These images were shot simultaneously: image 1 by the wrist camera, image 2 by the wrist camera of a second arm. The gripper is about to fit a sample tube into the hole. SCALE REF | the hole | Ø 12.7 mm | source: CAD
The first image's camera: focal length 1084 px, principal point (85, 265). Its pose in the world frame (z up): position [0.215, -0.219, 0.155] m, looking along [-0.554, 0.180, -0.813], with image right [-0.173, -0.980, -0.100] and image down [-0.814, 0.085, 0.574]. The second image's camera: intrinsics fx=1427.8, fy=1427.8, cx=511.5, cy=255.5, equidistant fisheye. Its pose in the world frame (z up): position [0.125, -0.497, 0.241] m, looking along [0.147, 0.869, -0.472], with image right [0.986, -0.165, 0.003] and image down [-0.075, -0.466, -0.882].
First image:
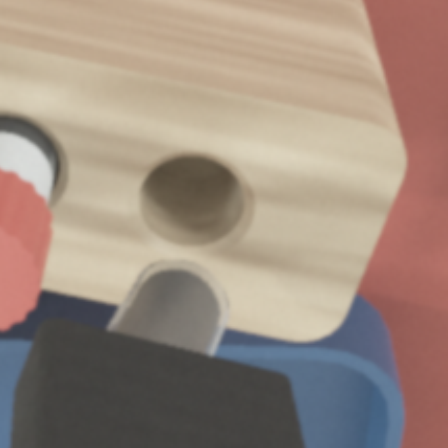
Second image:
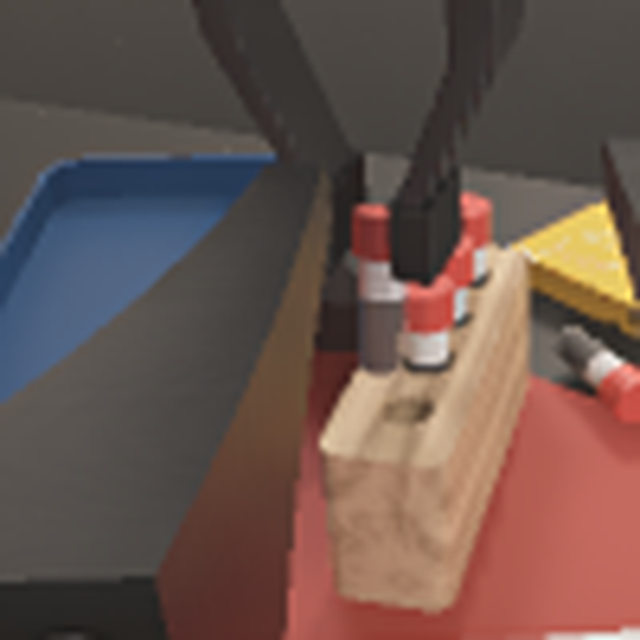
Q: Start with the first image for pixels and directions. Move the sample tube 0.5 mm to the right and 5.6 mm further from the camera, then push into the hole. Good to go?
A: No. That move goes the wrong way. Tilt the sample tube's back end 14° to the right and 3° further from the camera, pivoting on its tip. Shift the sample tube 0.5 mm to the right and 5.6 mm nearer to the camera. Then slide it straight in.
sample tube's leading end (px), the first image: (182, 298)
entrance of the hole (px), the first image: (190, 207)
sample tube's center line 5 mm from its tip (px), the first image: (170, 322)
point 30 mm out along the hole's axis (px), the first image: (184, 373)
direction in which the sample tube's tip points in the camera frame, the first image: [0.34, -0.51, 0.79]
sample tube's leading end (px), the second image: (380, 370)
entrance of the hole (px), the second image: (405, 407)
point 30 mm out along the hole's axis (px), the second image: (400, 301)
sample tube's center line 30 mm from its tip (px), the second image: (383, 249)
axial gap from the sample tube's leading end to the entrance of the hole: 10.4 mm
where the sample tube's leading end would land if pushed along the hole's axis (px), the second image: (382, 406)
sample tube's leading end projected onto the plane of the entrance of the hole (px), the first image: (184, 246)
